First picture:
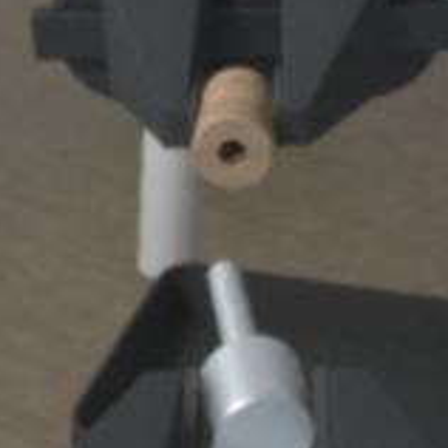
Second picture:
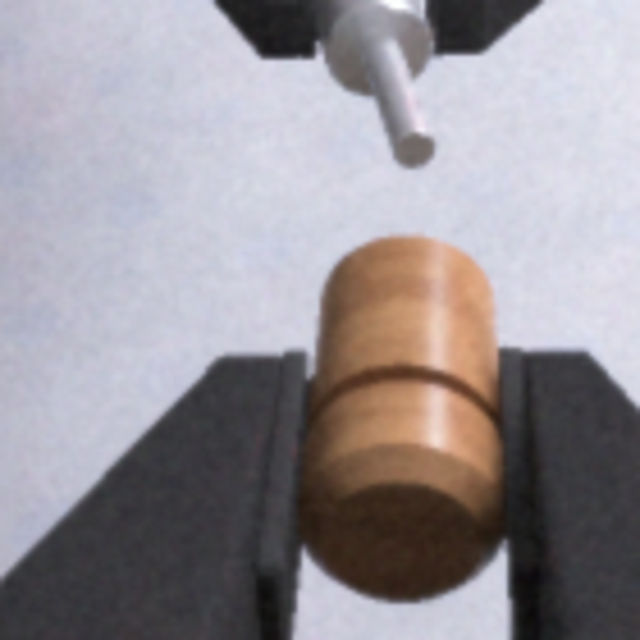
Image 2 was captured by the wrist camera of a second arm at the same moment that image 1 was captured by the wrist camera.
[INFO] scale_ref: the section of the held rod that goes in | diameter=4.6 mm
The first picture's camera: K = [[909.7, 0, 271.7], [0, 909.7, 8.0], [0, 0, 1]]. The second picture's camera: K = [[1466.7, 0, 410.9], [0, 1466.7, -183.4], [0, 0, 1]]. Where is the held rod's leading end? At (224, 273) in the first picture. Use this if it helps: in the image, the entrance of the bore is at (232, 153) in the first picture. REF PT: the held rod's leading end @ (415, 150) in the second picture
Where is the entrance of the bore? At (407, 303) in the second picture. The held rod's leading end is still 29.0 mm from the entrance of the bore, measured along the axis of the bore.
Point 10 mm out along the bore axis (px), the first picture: (229, 181)
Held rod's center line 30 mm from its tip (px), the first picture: (261, 426)
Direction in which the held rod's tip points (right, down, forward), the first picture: [-0.20, -0.33, 0.92]
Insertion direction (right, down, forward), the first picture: [0.01, -0.31, 0.95]
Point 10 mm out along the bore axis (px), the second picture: (410, 227)
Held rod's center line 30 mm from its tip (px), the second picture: (368, 18)
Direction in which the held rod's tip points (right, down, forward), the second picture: [0.19, 0.33, -0.93]
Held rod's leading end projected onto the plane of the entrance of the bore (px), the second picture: (409, 350)
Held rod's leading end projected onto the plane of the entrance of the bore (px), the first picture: (234, 178)
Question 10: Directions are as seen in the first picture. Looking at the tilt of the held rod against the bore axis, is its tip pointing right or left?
Left
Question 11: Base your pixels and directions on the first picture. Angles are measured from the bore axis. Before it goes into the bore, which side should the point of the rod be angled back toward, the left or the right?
It should be angled back toward the right.
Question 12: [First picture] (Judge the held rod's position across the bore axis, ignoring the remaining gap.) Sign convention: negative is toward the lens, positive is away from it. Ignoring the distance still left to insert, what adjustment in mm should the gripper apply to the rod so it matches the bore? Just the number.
-4.9
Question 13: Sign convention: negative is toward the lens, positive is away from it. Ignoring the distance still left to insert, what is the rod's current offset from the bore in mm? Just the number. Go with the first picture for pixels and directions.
4.9
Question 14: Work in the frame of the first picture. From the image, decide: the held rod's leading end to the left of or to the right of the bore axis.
Right
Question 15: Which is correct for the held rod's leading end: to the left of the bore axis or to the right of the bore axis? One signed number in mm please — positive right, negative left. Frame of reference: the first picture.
0.7
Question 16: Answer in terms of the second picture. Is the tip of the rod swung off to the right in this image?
Yes.
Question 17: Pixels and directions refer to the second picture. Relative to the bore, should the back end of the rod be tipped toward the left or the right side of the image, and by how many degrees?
Toward the right side, 12 degrees
